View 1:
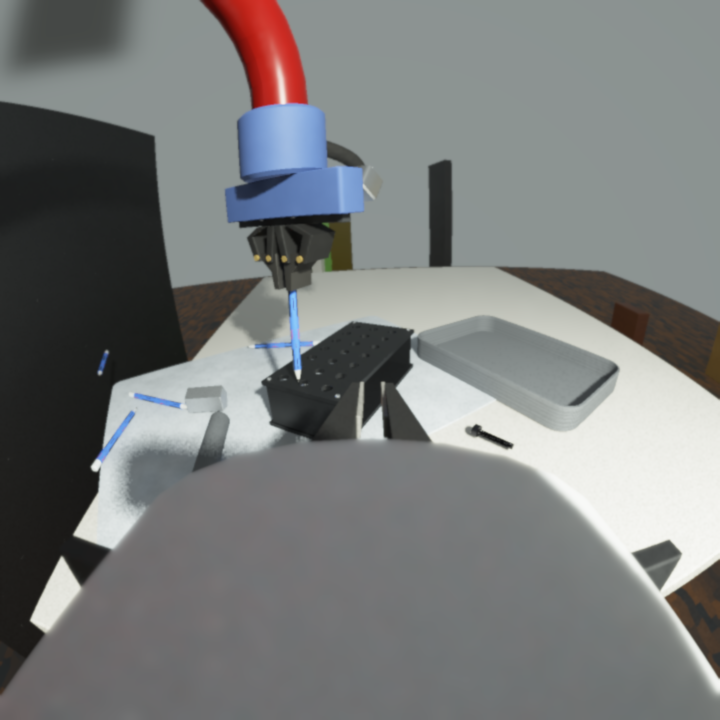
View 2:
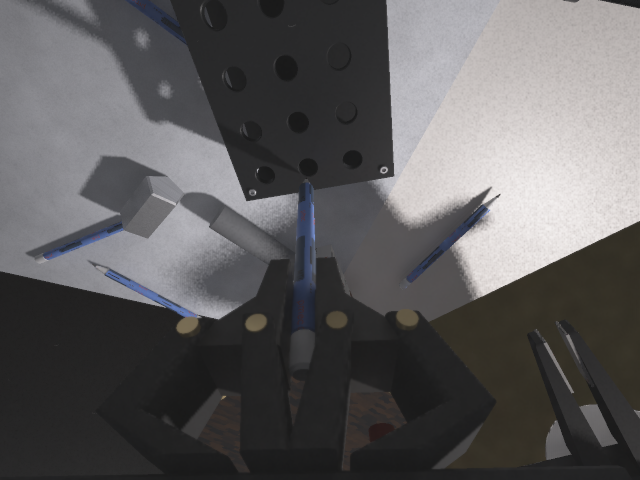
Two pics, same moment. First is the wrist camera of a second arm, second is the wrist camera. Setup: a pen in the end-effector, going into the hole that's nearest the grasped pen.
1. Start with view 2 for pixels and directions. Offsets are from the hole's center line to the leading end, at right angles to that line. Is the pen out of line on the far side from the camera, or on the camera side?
On the far side from the camera, 5 mm.

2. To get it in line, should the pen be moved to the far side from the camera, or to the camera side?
To the camera side, 5 mm.

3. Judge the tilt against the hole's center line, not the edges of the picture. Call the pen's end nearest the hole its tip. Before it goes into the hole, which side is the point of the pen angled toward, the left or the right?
It's angled toward the left.

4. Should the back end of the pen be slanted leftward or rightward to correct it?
It should be slanted leftward.

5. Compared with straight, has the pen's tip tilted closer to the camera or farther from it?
Farther from the camera.

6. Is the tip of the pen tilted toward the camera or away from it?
away
